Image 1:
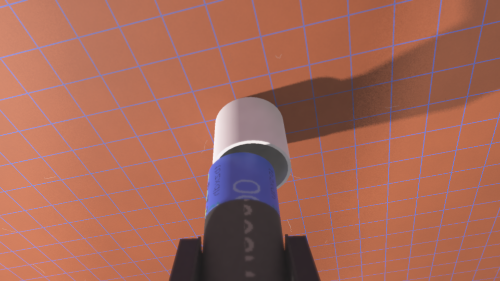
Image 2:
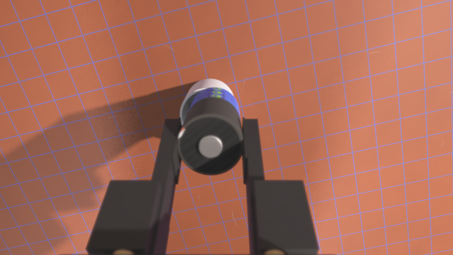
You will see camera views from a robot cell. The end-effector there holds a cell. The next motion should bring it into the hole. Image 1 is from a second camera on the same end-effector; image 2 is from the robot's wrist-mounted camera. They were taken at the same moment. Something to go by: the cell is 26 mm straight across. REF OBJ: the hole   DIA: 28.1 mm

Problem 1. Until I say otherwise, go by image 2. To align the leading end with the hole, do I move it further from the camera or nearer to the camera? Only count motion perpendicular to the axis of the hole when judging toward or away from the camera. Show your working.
Image 2: leading end at [215, 110], hole at [207, 115]
Image 1: leading end at [241, 176], hole at [251, 170]
Let g be the gap along the axis, d the offset away from image 2's camera, and s the offset to the right in image 2
s ≈ 3.4 mm
In image 2 it looks -3.4 mm out along the axis: 0.29 g + 0.96 d - 0.03 s = -3.4
In image 1 it looks 2.0 mm out along the axis: 0.71 g - 0.68 d - 0.15 s = 2.0
Solving: g = 0.2 mm, d = -3.5 mm
Answer: Further
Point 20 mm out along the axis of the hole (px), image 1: [254, 212]
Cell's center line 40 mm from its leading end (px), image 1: [243, 272]
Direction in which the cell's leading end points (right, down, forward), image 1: [-0.04, -0.65, 0.76]
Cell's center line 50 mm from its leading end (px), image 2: [210, 146]
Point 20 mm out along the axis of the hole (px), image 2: [205, 127]
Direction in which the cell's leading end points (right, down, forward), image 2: [0.00, -0.32, 0.95]
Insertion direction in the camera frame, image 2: [0.00, -0.32, 0.95]
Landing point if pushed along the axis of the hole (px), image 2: [215, 110]
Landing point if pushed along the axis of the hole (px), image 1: [241, 175]
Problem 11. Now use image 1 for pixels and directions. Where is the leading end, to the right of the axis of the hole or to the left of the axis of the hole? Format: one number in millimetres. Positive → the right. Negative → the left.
-4.1
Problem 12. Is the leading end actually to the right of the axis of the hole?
No
